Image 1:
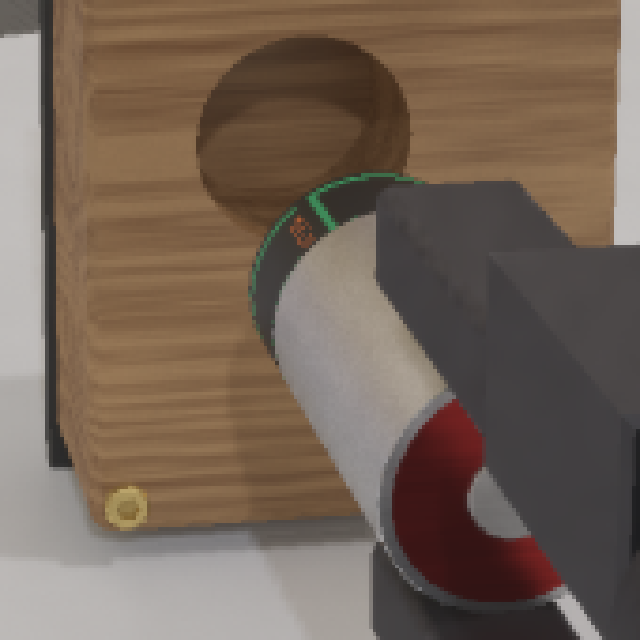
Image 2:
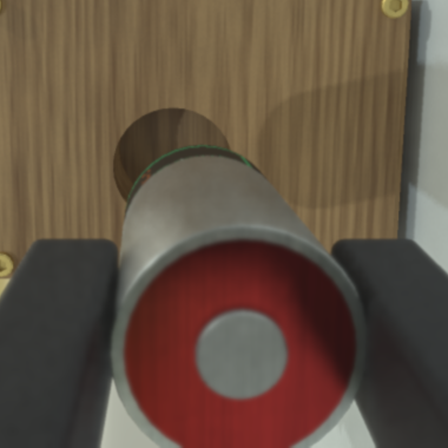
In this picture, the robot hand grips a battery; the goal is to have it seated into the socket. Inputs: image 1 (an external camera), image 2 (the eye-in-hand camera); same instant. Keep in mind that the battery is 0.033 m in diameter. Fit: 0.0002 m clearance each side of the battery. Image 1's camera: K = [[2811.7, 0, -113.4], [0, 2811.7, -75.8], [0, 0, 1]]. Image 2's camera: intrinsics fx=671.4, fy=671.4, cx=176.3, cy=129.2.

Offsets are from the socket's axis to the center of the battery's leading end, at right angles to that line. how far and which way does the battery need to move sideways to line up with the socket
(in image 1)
1 mm right
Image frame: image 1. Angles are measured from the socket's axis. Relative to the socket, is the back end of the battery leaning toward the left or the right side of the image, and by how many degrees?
Toward the right side, 2 degrees
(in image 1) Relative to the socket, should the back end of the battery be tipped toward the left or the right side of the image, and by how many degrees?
Toward the left side, 2 degrees
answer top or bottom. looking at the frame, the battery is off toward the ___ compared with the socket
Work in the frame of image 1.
bottom
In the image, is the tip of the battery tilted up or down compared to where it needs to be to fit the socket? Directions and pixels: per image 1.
up
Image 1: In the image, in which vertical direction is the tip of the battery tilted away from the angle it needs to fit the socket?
Up
